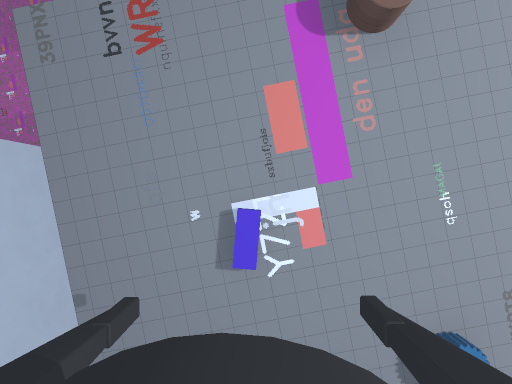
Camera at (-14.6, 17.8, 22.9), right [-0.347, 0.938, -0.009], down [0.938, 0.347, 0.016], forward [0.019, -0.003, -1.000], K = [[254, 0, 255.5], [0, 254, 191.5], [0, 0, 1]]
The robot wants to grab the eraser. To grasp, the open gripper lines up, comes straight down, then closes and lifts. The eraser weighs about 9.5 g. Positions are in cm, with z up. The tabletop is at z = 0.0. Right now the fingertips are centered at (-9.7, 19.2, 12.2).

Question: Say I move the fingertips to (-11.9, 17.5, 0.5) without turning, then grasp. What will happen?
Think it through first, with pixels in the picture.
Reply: Open fingertips: (192, 215) and (297, 214)
Their height above the table: 0.5 cm
Way in: clear.
The fingers overlap it by 0.7 cm from their tips.
Width at the pads: 2.0 cm
Once gripped, the pads press on it head-on.
Weight: about 9.5 g
Center of mass: (247, 238), 2.1 cm horizontally from the middle of where it's gripped
The pads can hold that.
Answer: It's held firmly, and lifts cleanly.

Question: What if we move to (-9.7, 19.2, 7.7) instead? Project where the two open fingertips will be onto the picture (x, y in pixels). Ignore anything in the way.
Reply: (174, 271) and (329, 270)

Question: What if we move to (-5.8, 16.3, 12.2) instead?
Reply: (47, 367) and (264, 367)

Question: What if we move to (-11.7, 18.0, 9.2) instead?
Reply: (157, 239) and (330, 237)
